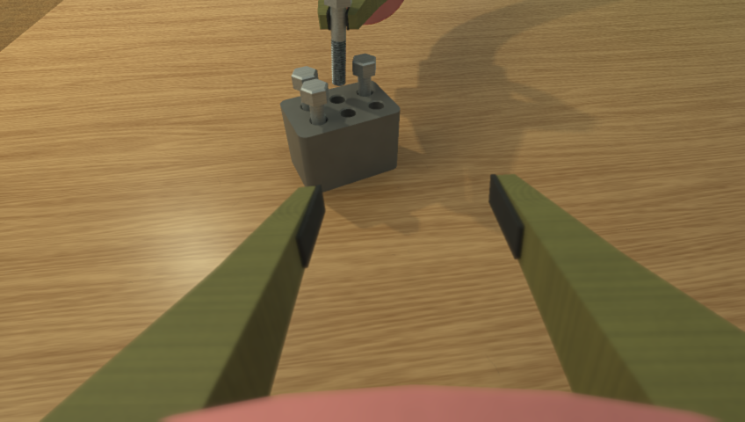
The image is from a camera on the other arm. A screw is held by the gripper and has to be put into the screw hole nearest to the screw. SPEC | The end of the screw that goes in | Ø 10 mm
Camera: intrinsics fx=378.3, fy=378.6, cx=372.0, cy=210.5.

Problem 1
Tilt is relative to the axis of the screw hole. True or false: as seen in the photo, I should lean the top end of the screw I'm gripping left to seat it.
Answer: True
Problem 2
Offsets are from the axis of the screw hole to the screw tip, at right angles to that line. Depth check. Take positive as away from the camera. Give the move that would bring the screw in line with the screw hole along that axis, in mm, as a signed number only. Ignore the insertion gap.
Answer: -3
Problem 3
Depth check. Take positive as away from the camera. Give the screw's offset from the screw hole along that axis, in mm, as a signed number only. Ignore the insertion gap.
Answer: +3
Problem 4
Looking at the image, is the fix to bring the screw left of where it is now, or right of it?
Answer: The fix is to bring it left.
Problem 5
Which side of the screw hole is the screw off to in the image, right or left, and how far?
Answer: Right, 2 mm
